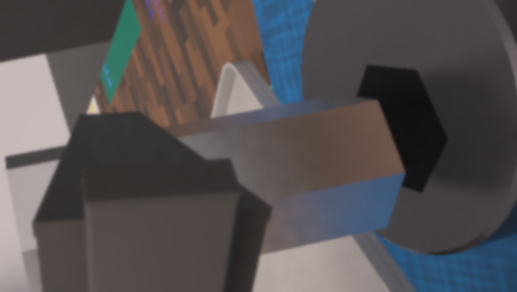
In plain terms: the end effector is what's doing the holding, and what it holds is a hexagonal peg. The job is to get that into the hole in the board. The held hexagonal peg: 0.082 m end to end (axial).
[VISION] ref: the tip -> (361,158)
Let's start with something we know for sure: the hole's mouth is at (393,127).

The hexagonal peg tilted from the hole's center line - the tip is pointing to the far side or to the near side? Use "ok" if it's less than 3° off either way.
near side
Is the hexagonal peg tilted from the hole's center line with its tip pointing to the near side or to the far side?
near side
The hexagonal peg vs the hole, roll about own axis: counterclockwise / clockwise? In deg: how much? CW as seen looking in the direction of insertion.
counterclockwise, 3.4°
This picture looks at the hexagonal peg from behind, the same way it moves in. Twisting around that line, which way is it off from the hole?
Counterclockwise.
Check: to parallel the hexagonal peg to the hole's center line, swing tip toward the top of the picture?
yes
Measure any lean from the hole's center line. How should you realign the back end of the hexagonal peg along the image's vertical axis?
Tilt it down
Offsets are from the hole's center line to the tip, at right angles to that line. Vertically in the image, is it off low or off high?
Low
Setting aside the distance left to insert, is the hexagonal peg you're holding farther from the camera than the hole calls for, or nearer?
Nearer
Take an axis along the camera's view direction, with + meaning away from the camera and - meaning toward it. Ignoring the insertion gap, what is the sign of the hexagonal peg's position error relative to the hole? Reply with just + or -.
-
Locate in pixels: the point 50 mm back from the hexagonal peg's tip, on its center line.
(157,199)
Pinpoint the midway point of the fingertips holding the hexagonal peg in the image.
(110,186)
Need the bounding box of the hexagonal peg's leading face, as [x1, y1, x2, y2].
[327, 95, 402, 225]
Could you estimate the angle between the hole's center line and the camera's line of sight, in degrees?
52.6°
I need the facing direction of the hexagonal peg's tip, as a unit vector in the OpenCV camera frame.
[0.97, -0.19, 0.14]
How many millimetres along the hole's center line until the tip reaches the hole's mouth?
14.0 mm
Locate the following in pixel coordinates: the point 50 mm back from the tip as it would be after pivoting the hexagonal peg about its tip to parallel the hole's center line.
(166,212)
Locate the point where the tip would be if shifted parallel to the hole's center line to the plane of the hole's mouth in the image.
(410,145)
